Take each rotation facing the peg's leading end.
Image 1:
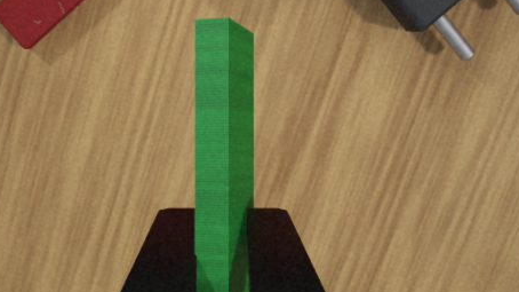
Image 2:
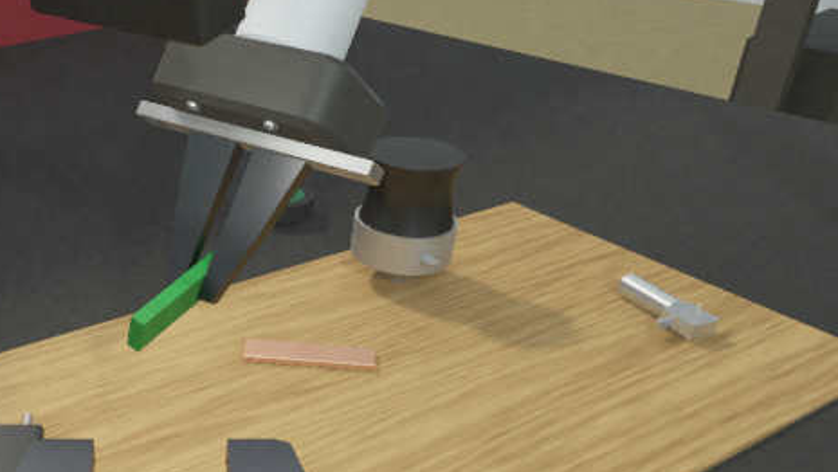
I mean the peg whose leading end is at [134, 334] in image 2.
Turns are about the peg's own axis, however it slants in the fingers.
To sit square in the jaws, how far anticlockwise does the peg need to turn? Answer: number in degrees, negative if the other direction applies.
17.6
